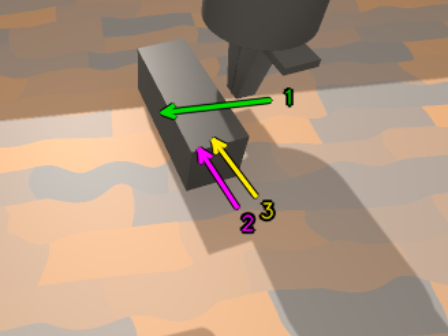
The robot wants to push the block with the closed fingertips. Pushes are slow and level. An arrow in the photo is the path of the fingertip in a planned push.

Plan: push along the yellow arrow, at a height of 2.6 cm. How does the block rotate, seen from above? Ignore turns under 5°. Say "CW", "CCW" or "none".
none

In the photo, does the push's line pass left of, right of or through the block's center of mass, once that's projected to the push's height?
Through it

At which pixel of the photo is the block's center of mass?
[185, 109]

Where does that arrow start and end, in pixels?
From [255, 195] to [213, 140]
